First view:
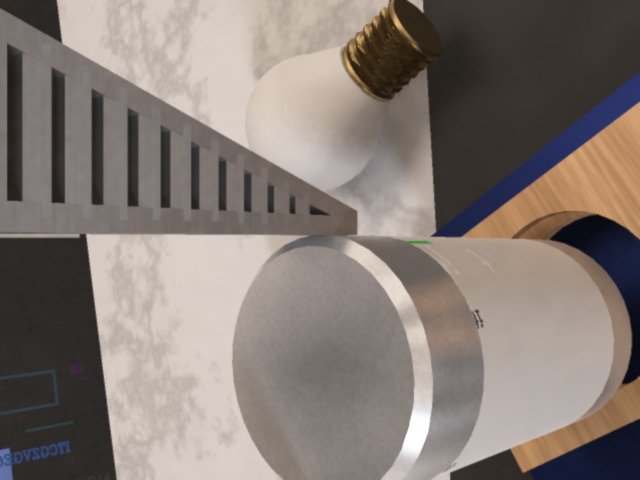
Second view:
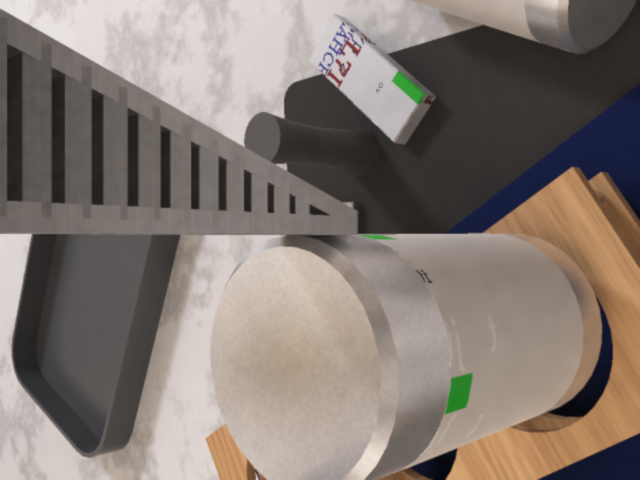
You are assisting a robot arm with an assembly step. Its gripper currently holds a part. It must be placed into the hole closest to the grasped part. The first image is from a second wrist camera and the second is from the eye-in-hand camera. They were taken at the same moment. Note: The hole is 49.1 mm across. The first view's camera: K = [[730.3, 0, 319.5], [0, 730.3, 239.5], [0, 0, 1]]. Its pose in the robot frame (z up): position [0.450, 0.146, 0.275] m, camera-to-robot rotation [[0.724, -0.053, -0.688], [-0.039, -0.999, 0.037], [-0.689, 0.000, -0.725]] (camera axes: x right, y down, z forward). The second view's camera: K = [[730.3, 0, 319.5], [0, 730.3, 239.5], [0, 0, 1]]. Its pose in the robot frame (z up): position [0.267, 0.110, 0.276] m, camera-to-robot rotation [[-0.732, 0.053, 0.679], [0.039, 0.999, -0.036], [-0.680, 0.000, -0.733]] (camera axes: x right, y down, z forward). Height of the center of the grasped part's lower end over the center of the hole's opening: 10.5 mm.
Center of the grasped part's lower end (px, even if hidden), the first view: (541, 331)
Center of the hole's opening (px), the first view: (570, 303)
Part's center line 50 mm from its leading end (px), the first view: (428, 350)
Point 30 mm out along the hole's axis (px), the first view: (514, 311)
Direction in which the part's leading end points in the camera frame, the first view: [0.69, 0.01, 0.73]
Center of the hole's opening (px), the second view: (524, 342)
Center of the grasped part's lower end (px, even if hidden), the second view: (516, 322)
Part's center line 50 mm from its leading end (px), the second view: (402, 344)
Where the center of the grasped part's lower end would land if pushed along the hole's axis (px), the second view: (534, 319)
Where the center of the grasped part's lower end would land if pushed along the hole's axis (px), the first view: (559, 327)
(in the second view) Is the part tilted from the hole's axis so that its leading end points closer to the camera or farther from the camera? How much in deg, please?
0 deg
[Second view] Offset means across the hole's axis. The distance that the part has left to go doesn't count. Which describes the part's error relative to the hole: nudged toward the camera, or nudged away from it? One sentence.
It's nudged toward the camera.
